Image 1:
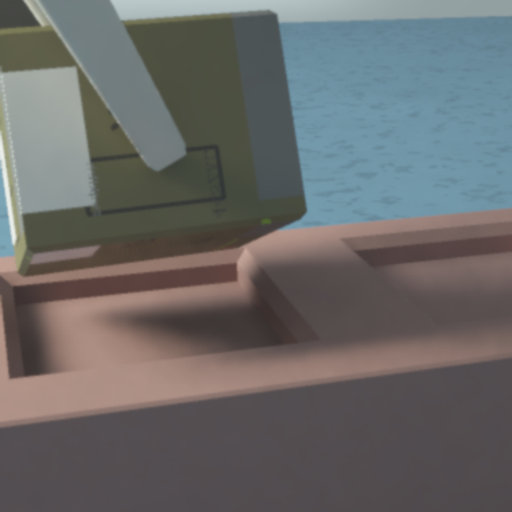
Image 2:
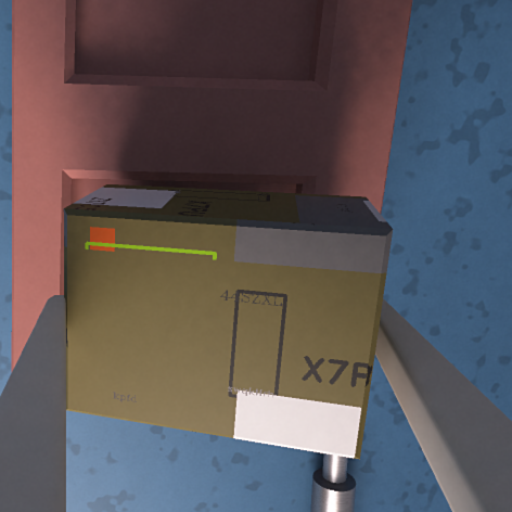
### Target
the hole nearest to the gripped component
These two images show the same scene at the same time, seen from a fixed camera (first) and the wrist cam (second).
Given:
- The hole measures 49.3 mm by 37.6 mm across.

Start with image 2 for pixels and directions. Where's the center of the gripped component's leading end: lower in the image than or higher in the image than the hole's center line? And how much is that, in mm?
0.5 mm higher
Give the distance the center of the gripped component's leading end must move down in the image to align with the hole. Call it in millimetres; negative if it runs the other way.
0.5
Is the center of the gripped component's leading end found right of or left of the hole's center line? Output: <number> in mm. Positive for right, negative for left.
6.1
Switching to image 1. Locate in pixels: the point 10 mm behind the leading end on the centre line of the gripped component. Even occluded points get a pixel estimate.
(140, 183)
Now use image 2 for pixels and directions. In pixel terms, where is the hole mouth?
(183, 269)
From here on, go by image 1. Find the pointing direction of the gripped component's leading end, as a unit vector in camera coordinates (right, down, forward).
[0.15, 0.99, -0.04]
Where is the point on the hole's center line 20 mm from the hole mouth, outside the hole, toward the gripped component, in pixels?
(136, 175)
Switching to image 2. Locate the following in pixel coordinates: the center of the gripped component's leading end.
(222, 279)
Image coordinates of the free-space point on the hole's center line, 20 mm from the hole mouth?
(204, 297)
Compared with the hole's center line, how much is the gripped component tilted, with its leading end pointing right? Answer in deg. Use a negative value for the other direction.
19
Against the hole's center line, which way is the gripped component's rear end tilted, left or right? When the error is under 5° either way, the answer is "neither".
left
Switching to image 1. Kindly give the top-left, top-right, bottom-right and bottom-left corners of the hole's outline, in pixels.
(11, 274), (236, 251), (304, 337), (24, 372)
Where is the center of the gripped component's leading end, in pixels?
(150, 250)
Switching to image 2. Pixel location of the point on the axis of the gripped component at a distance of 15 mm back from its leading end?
(215, 303)
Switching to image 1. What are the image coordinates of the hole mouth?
(145, 303)
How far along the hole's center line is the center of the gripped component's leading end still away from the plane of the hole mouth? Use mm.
9.8 mm
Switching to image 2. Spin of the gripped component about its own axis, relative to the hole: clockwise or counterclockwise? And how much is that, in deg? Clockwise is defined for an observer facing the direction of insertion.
1° counterclockwise
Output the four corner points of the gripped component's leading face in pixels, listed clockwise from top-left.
(112, 187), (359, 200), (337, 374), (109, 344)
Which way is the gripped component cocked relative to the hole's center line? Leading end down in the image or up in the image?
up
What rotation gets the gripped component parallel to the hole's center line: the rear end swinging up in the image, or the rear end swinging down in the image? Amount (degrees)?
2° up
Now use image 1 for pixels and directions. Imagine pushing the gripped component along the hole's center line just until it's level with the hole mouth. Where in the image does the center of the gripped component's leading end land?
(155, 314)
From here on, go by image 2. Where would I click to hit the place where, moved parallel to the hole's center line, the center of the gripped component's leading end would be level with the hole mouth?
(211, 266)
